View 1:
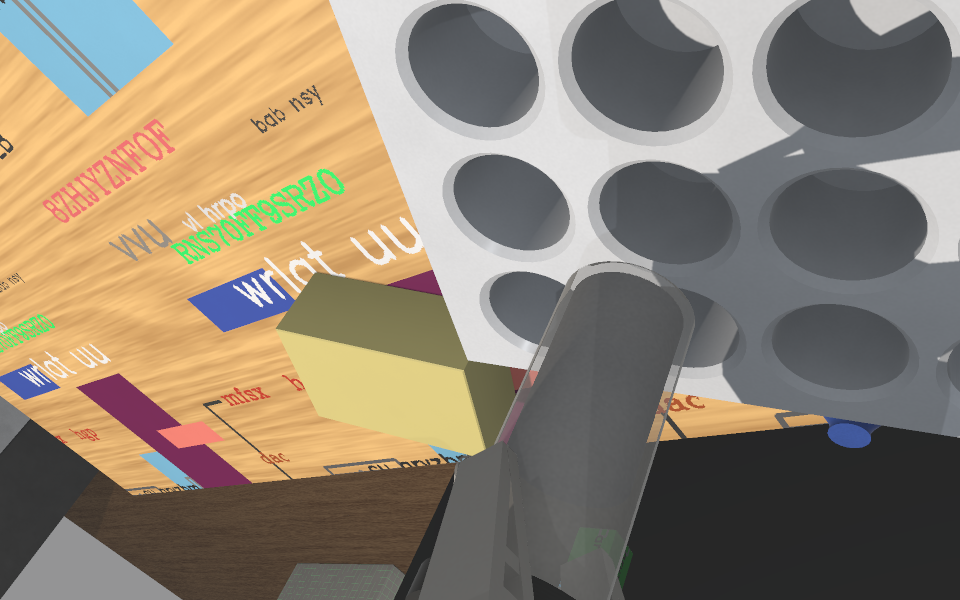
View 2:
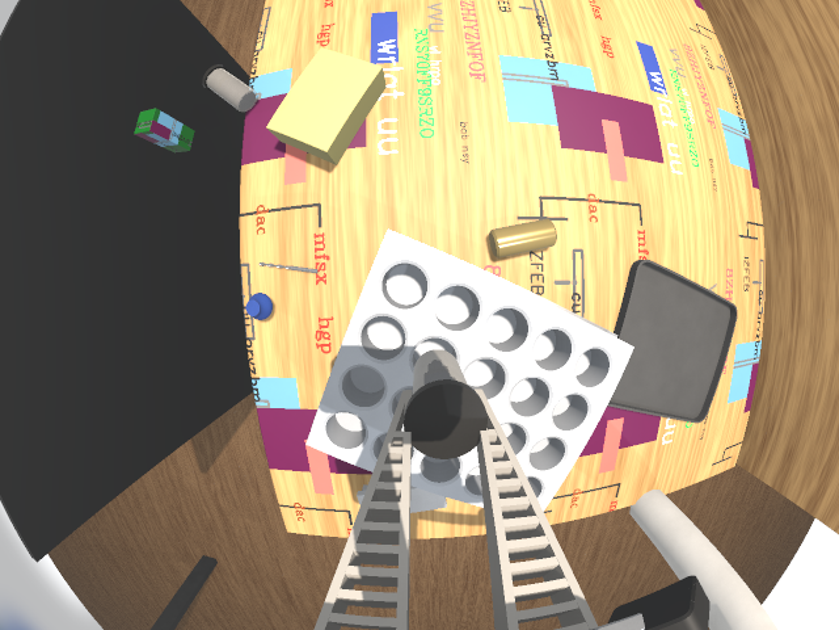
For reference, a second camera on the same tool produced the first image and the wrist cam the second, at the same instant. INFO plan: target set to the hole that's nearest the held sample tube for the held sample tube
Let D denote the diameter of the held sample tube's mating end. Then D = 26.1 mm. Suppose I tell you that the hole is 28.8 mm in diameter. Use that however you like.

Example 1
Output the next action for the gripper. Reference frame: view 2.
It's lined up and straight, so push it straight in.
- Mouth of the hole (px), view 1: (661, 221)
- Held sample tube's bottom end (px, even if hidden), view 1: (629, 306)
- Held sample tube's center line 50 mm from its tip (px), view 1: (545, 528)
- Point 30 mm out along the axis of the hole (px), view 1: (622, 324)
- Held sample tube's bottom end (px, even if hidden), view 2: (436, 371)
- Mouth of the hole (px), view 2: (434, 360)
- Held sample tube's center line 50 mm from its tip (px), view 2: (442, 404)
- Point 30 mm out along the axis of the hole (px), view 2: (437, 374)
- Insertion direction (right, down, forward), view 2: [0.00, -0.12, 0.99]
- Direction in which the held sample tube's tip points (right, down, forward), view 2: [0.00, -0.12, 0.99]
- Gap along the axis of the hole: 25.2 mm
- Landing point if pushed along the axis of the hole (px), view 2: (434, 360)
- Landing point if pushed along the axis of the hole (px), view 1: (661, 221)
